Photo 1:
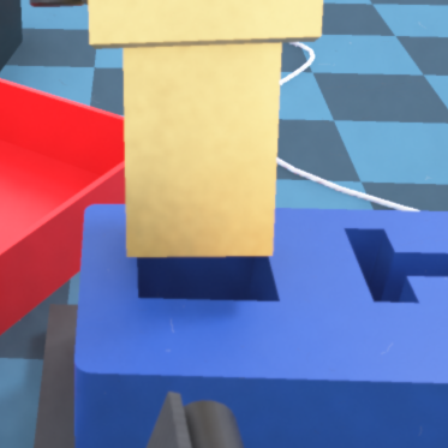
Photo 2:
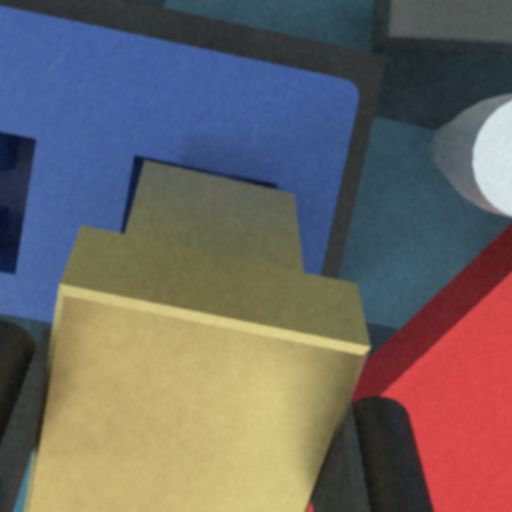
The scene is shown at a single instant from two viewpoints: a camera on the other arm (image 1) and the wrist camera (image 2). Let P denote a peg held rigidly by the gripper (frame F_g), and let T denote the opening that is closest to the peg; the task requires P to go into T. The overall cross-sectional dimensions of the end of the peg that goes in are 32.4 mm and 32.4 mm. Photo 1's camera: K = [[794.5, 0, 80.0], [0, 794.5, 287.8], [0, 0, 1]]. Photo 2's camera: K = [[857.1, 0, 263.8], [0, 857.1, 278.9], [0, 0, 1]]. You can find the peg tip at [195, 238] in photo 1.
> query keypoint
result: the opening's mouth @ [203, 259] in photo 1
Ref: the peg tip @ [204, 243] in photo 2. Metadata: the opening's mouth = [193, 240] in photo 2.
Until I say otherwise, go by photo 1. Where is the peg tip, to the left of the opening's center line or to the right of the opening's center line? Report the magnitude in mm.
left, 2.5 mm

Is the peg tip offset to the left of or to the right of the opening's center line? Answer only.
left
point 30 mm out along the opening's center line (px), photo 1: [215, 150]
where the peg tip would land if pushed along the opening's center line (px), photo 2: [205, 239]

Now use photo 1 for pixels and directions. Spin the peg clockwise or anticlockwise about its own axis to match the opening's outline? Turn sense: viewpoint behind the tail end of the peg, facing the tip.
anticlockwise
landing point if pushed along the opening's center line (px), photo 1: [192, 260]

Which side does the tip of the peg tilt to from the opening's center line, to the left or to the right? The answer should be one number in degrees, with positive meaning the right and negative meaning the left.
+5.4

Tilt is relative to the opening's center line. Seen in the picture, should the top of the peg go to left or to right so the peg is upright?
right

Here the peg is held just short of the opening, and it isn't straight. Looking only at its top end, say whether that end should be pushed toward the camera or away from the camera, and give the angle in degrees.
Toward the camera, 18.8°

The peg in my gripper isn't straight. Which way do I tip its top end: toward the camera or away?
Toward the camera.

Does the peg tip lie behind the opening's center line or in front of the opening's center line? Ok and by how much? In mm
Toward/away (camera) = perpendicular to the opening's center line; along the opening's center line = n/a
in front, 1.2 mm

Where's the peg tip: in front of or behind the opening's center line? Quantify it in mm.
in front, 1.2 mm
